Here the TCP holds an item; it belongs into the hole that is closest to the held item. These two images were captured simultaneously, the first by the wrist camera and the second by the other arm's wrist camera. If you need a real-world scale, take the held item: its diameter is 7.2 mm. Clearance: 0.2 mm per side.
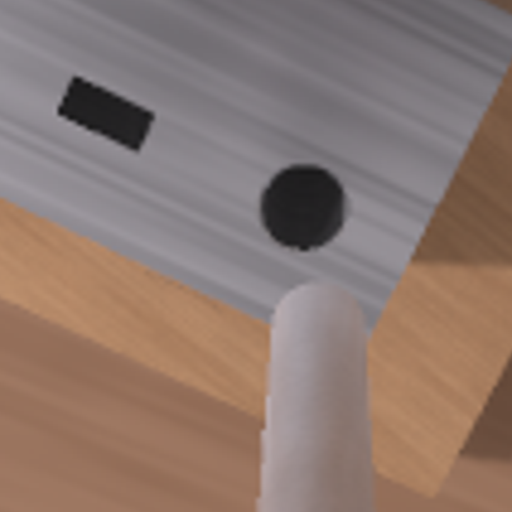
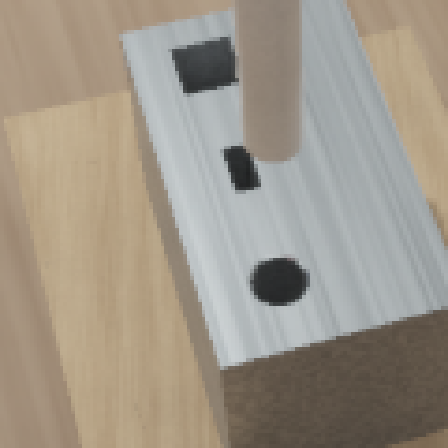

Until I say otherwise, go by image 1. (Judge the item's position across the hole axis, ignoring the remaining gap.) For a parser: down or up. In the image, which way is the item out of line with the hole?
down

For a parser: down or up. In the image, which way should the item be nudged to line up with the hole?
up

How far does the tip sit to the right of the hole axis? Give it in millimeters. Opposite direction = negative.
1.4

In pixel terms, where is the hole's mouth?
(303, 209)

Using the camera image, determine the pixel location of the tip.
(318, 327)

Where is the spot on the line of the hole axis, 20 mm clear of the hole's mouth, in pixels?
(302, 265)

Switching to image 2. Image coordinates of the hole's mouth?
(279, 280)

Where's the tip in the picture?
(273, 137)

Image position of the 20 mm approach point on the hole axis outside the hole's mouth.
(275, 197)

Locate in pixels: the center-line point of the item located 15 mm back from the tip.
(269, 56)

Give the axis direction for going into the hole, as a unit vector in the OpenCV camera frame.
[-0.05, 0.57, 0.82]

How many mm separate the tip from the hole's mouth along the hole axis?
35.0 mm

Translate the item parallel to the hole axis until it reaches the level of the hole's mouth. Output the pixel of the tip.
(280, 291)

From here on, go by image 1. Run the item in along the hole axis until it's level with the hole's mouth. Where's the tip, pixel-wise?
(319, 220)
